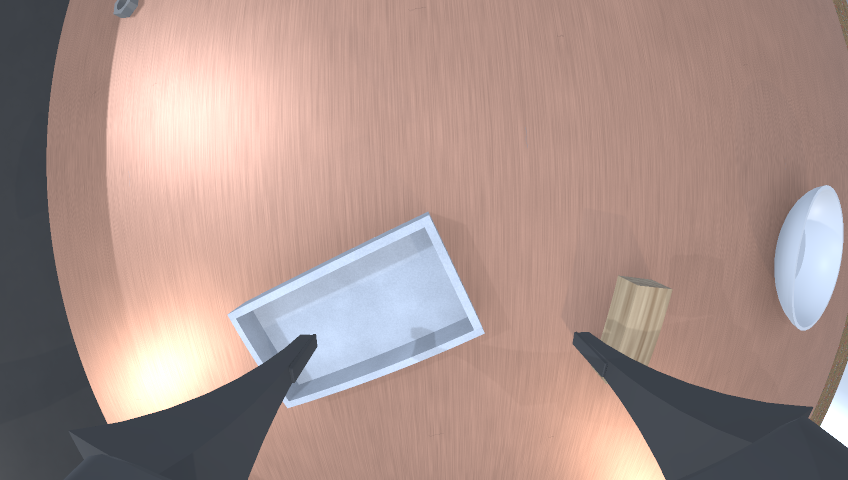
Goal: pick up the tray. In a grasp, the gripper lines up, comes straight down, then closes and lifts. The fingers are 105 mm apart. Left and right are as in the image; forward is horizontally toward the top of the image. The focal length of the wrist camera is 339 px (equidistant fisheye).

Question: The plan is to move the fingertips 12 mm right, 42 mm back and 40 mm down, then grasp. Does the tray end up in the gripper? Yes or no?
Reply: No
